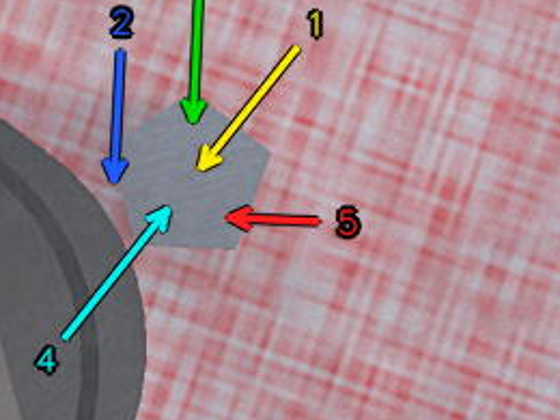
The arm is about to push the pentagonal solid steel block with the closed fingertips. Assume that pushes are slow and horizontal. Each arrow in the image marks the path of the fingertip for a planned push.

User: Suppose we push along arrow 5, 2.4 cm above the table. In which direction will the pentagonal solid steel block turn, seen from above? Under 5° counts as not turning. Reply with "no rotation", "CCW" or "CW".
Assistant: CW
